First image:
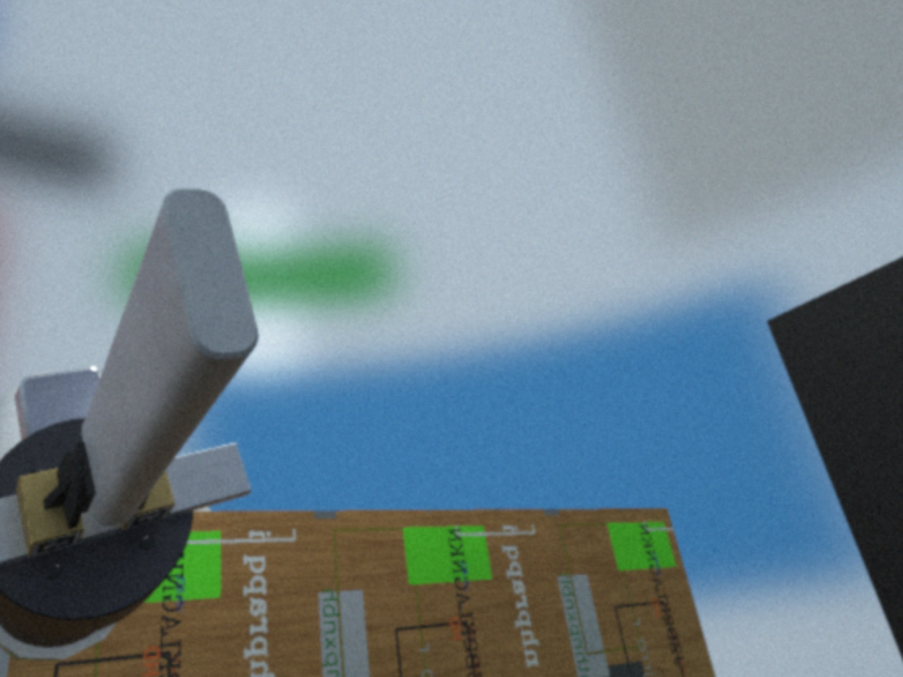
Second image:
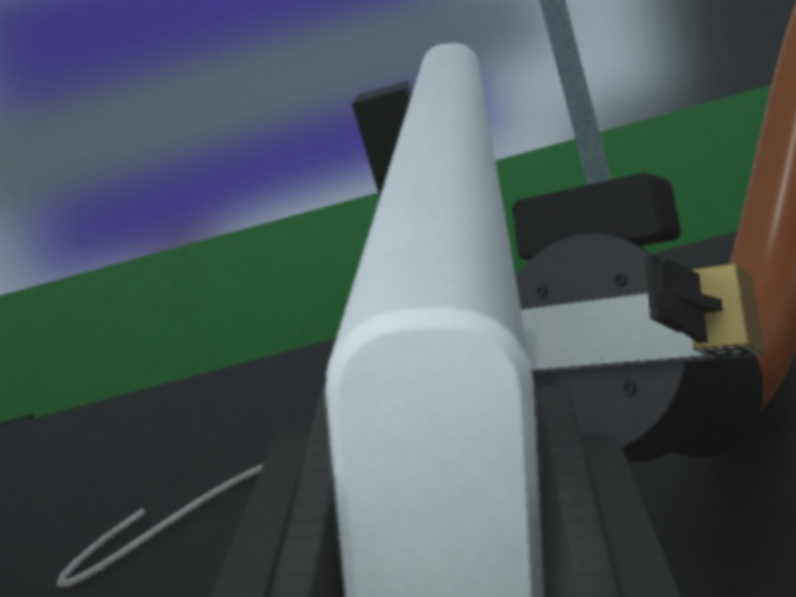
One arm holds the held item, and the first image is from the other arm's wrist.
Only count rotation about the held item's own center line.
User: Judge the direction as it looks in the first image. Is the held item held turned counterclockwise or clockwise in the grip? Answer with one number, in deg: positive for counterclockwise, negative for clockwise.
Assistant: -3.6
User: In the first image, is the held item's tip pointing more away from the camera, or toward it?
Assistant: Toward
